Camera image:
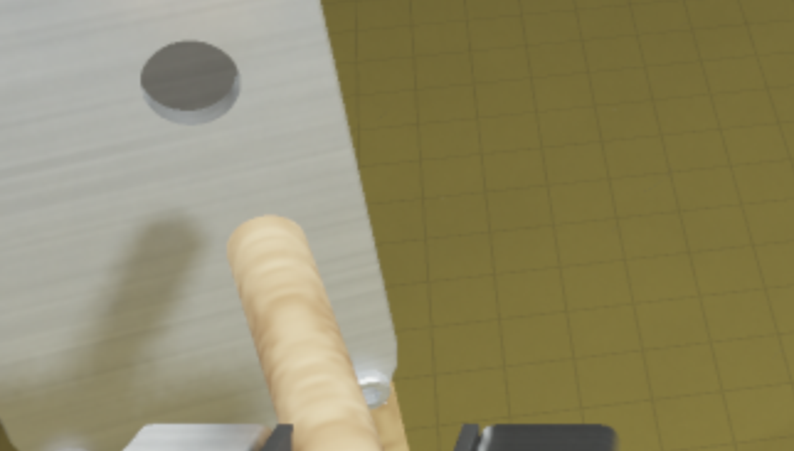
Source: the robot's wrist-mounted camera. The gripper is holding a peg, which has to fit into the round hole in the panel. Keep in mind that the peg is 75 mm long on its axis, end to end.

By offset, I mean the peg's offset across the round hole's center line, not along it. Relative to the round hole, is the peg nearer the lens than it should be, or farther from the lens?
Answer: Farther
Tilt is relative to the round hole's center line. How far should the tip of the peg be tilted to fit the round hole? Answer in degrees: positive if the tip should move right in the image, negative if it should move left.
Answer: +2°
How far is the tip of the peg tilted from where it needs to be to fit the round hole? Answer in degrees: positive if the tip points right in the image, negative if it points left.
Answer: -2°
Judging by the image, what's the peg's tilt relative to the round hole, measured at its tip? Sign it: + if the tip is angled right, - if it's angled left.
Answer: -2°
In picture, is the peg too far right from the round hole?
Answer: Yes
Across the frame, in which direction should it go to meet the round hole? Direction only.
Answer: left
